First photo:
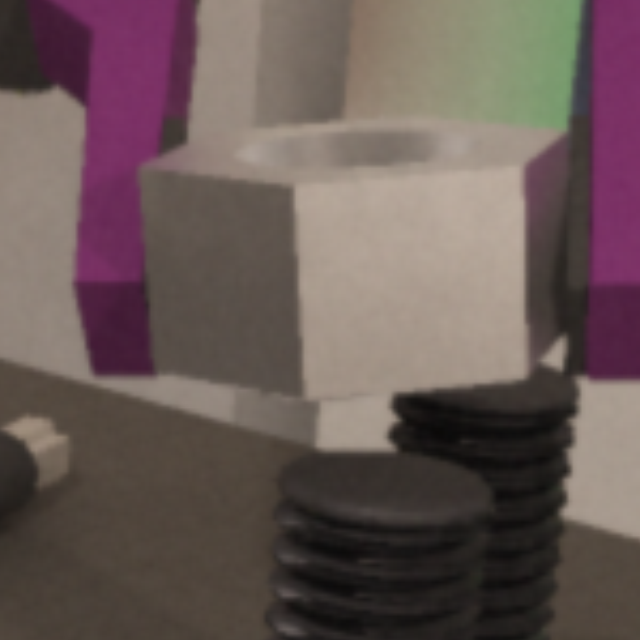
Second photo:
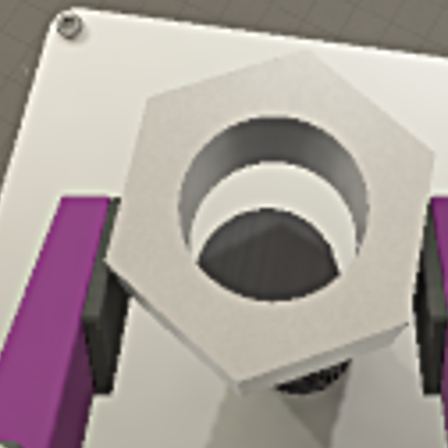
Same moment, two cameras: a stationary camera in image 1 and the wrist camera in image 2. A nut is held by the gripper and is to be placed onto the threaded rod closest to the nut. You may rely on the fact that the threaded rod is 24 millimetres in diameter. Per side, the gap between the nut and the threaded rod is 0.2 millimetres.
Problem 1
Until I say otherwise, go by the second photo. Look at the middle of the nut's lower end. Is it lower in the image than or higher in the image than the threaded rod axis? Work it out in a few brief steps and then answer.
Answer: Leading end at [273, 243], threaded rod at [263, 278]
Gap along the axis ≈ 13.9 mm
Pushed straight on, it lands at [284, 264]
Its miss has a component of 12.8 px up in the image
Scale that way ≈ 6.28 px/mm
Offset = 12.8 / 6.28 = 2.0 mm
=> higher
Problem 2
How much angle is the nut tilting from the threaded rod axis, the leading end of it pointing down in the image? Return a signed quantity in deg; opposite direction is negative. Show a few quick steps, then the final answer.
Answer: Leading end at [273, 243]
20 mm back along its center line: [274, 207]
If it were straight, that would be at [253, 204]
The difference has a component of 2.6 px down in the image
At about 7.59 px/mm, that's 2.6 / 7.59 = 0.3 mm
Its upper end leans asin(0.3 / 20) = 1° that way, so its leading end points up in the image
=> -1
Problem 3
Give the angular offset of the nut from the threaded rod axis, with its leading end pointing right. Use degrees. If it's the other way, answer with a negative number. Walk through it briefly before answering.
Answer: Leading end at [273, 243]
20 mm back along its center line: [274, 207]
If it were straight, that would be at [253, 204]
The difference has a component of 20.3 px right
At about 7.75 px/mm, that's 20.3 / 7.75 = 2.6 mm
Its upper end leans asin(2.6 / 20) = 7° that way, so its leading end points left
=> -7
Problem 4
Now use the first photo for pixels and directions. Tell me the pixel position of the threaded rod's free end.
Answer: [385, 479]
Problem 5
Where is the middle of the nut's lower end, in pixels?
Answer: [365, 351]
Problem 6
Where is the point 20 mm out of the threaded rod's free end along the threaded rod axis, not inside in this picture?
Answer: [403, 291]
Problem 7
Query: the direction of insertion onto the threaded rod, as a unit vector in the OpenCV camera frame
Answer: [-0.08, 0.90, 0.42]
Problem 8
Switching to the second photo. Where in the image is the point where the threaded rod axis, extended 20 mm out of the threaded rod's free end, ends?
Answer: [244, 247]
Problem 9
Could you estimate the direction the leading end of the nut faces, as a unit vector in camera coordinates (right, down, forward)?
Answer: [-0.03, 0.33, 0.94]
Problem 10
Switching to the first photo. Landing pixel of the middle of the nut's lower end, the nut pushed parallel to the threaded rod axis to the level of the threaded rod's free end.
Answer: [353, 481]
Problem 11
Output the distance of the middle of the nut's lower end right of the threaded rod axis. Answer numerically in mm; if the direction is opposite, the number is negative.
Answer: -3.3
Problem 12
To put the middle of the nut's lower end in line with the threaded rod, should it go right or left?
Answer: right
